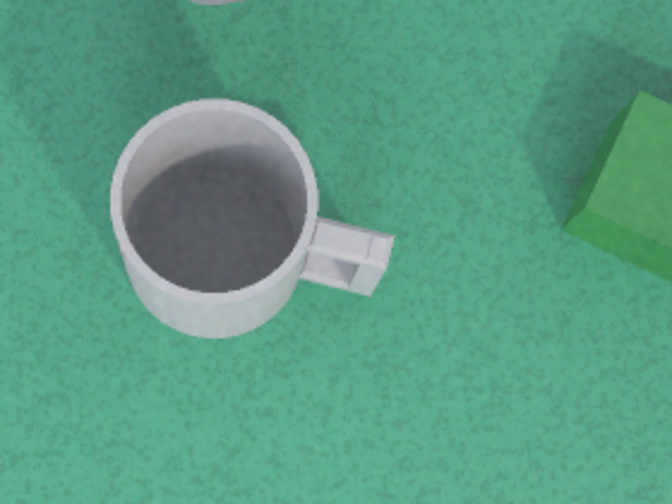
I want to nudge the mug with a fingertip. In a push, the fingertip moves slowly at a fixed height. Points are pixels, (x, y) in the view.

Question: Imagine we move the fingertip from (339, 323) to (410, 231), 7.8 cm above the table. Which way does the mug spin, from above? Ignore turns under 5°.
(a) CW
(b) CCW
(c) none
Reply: b
